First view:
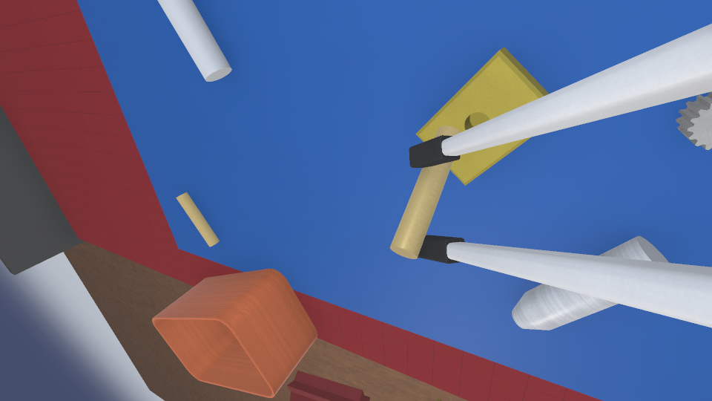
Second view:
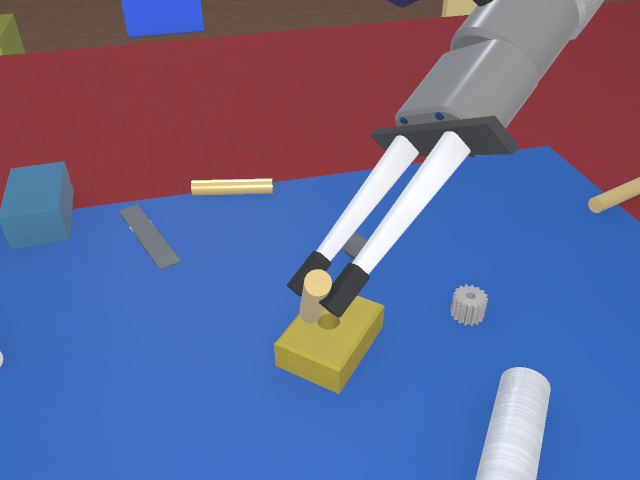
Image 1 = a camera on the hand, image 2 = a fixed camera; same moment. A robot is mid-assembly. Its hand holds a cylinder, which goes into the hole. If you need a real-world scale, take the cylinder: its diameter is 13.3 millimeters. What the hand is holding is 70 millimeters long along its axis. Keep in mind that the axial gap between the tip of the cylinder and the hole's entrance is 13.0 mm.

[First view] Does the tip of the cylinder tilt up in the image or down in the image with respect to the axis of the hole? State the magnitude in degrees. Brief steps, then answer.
Tip at (449, 134)
50 mm back along its center line: (417, 215)
If it were straight, that would be at (419, 168)
The difference has a component of 56.0 px down in the image
At about 1.98 px/mm, that's 56.0 / 1.98 = 28.3 mm
Its rear end leans asin(28.3 / 50) = 34° that way, so its tip points up in the image
=> up, 34°
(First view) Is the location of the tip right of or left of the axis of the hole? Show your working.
Tip at (449, 134), hole at (477, 124)
Gap along the axis ≈ 13.0 mm
Pushed straight in, it lands at (455, 127)
Its miss has a component of 21.4 px left
Scale that way ≈ 1.86 px/mm
Offset = 21.4 / 1.86 = 11.5 mm
=> left
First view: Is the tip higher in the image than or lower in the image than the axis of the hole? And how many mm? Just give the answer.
lower, 3.2 mm
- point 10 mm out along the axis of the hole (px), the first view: (473, 129)
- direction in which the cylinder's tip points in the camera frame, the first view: [0.40, -0.85, 0.34]
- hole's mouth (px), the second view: (328, 321)
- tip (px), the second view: (310, 311)
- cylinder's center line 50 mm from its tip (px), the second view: (315, 292)
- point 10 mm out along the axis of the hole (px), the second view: (328, 309)
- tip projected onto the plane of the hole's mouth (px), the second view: (310, 327)
